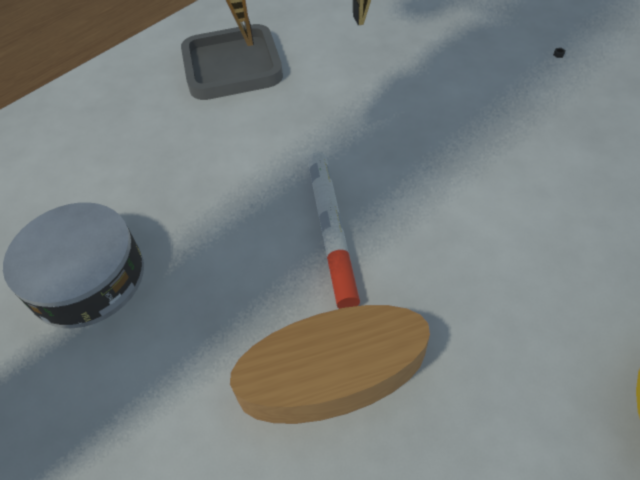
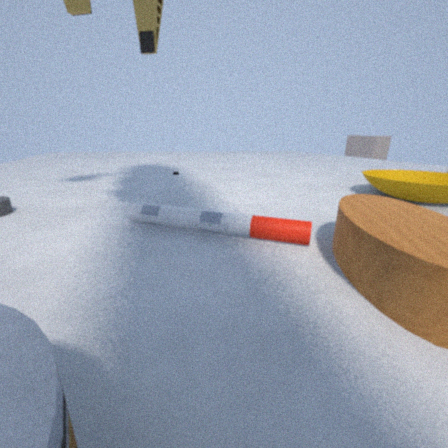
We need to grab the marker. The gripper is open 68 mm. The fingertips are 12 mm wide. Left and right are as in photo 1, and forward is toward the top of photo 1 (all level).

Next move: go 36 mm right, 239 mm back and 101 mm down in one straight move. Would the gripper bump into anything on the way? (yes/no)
no
